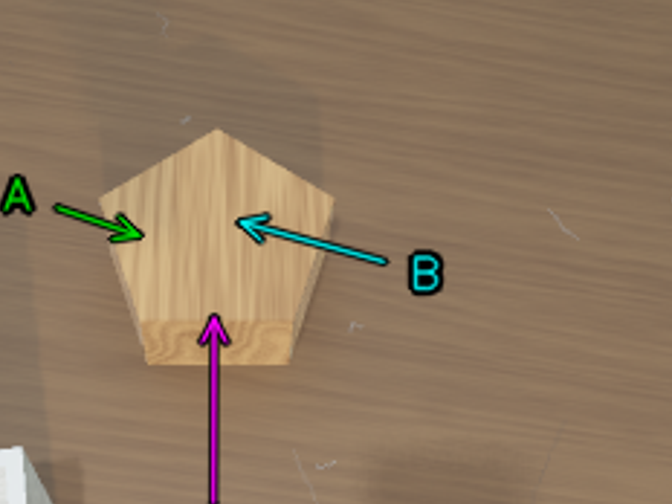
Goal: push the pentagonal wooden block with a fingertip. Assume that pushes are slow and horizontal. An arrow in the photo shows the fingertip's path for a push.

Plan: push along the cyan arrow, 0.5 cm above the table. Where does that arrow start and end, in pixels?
From [384, 261] to [241, 222]

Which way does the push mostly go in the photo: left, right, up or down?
left

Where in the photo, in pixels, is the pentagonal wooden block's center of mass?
[217, 256]

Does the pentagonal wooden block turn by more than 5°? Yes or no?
Yes
